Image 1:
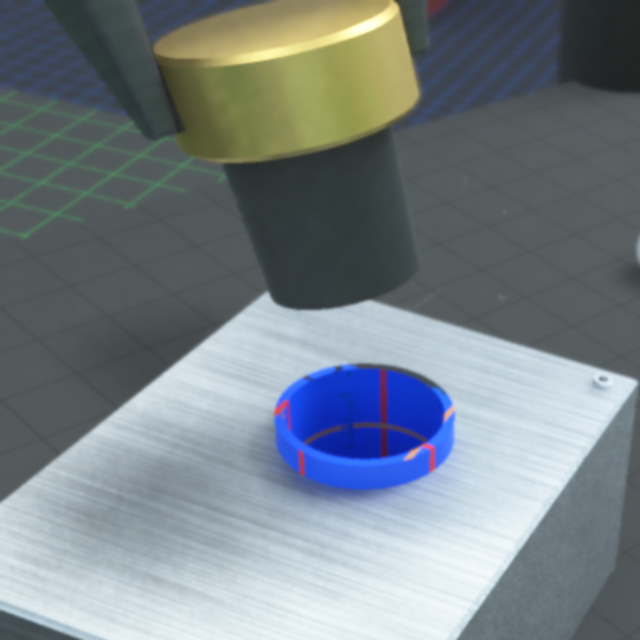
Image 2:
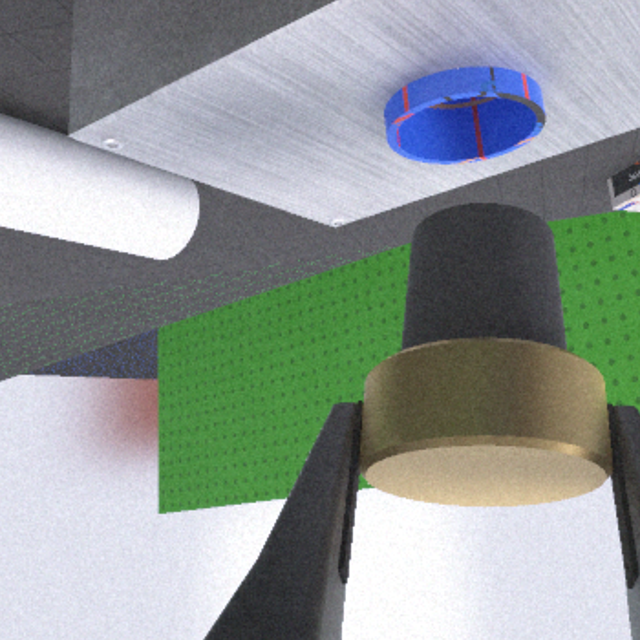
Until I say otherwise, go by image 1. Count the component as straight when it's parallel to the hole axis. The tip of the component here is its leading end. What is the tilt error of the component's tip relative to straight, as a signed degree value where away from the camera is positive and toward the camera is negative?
-9°
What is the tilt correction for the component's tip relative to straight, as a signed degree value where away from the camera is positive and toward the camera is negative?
+9°
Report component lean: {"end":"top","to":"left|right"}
{"end":"top","to":"left"}
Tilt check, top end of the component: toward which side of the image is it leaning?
Left
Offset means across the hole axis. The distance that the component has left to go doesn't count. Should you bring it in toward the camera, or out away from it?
In toward the camera
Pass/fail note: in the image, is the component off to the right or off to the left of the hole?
Off to the left
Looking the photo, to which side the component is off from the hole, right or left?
Left
